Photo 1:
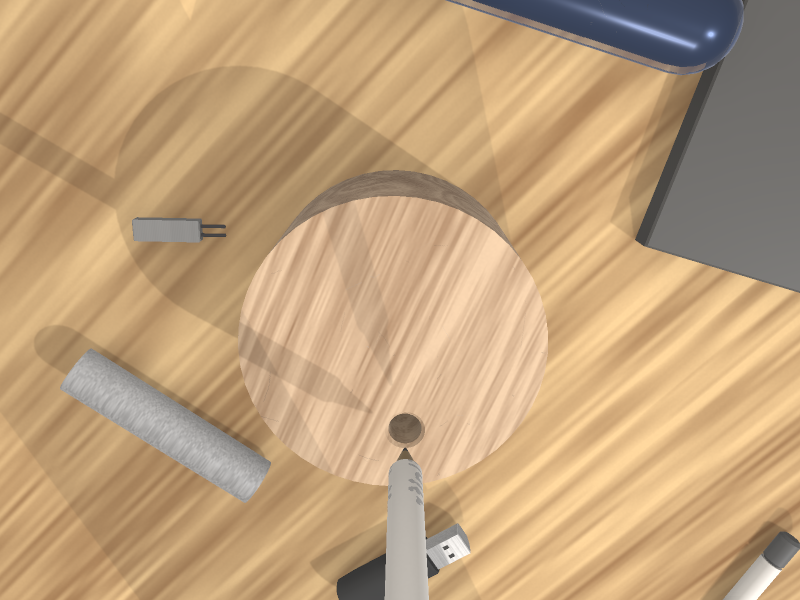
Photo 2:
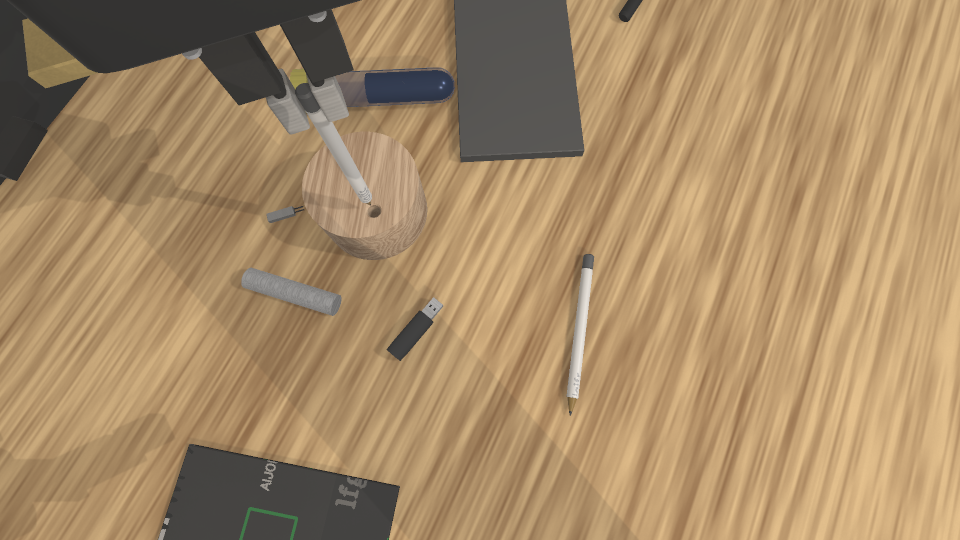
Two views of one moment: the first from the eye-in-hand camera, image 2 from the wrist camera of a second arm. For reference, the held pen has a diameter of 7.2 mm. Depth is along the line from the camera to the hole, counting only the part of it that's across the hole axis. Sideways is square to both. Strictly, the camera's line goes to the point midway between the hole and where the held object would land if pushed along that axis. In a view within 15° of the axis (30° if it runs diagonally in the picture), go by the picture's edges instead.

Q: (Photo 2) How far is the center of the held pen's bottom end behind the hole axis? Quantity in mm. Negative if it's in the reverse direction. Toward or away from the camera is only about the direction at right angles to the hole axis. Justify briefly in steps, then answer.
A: Photo 2: leading end at (370, 205), hole at (373, 210)
Photo 1: leading end at (405, 448), hole at (404, 430)
Let g be the gap along the axis, d the offset away from photo 2's camera, and s the offset to the right in photo 2
s ≈ 0.0 mm
In photo 2 it looks 3.7 mm out along the axis: 0.45 g + 0.89 d = 3.7
In photo 1 it looks 4.2 mm out along the axis: 0.47 g - 0.87 d - 0.17 s = 4.2
Solving: g = 8.6 mm, d = -0.2 mm
Final answer: -0.2
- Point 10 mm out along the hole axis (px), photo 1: (405, 451)
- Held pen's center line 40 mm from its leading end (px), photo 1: (406, 563)
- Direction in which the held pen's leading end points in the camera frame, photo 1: [0.00, -0.30, 0.96]
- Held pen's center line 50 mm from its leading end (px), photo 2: (345, 162)
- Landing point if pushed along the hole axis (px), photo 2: (373, 210)
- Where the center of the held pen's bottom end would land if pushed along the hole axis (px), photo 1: (404, 430)
